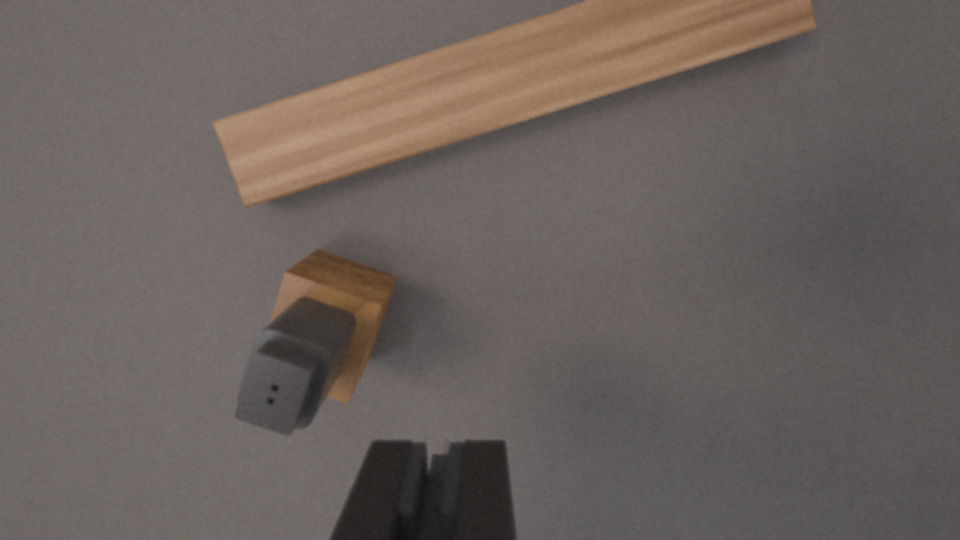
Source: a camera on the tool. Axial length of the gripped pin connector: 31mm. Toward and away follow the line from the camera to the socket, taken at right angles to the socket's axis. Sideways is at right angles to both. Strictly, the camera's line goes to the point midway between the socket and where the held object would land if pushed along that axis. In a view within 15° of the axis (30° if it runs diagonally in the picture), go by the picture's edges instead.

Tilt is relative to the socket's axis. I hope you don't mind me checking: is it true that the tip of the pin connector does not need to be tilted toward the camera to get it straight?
Yes

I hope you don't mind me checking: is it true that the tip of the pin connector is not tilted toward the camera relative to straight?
No

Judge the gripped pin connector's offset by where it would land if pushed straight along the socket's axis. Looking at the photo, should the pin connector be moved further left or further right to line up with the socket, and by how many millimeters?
Further left, 31 mm

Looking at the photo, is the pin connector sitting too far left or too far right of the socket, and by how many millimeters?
Too far right, 31 mm

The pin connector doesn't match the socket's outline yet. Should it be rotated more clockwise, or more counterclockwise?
It should be rotated more clockwise.
